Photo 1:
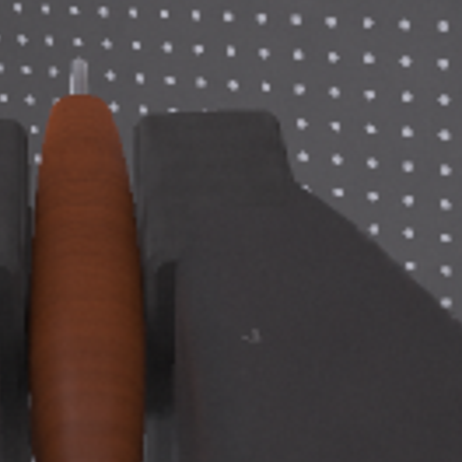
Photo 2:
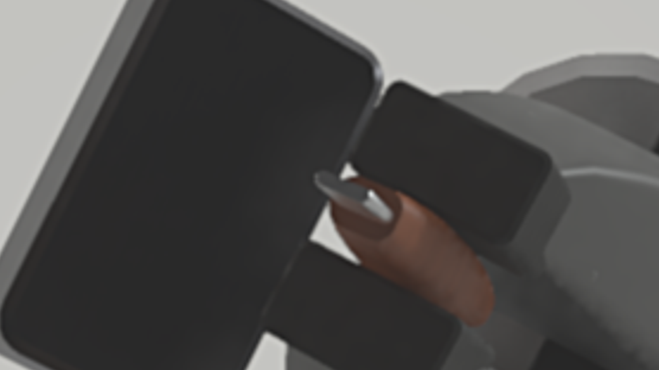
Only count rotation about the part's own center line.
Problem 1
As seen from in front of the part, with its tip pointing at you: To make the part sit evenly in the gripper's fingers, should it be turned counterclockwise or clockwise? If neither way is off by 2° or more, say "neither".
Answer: clockwise
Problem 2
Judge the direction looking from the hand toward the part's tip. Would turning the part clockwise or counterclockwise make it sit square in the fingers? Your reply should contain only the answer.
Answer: counterclockwise
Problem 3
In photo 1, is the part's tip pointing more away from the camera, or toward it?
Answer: away
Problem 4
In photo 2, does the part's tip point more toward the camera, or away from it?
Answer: toward
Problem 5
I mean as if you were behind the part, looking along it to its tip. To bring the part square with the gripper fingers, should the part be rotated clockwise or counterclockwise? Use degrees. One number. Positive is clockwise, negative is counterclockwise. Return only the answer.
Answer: -4
